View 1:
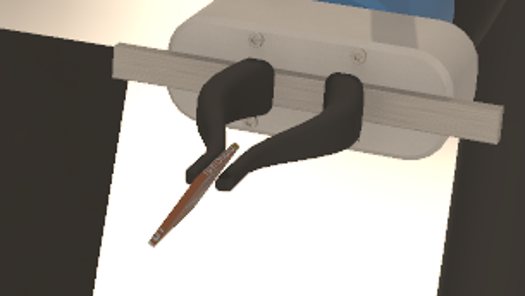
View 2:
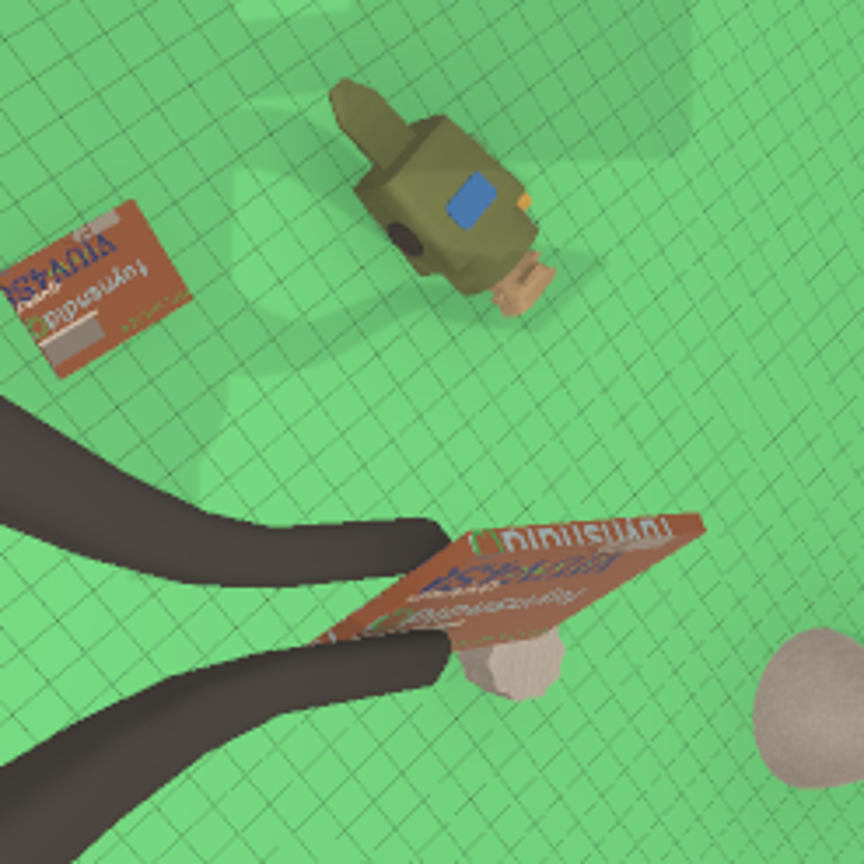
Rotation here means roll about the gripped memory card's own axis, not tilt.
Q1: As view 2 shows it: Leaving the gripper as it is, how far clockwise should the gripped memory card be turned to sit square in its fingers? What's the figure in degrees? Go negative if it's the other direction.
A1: 30.7
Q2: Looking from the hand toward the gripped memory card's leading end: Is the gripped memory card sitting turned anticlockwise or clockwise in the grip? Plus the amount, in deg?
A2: 30.7° anticlockwise
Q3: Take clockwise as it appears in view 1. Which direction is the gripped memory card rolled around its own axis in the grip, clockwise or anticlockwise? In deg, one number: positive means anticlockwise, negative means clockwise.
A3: -30.7
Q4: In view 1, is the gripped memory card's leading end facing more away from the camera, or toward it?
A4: toward
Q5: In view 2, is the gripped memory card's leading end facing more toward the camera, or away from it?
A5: away
